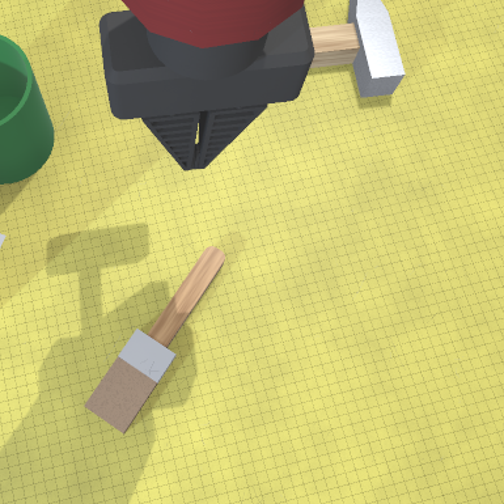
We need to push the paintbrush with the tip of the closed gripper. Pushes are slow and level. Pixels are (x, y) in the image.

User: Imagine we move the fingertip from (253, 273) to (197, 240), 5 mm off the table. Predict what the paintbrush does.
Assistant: It slides, and turns counterclockwise by about 15° (seen from above).
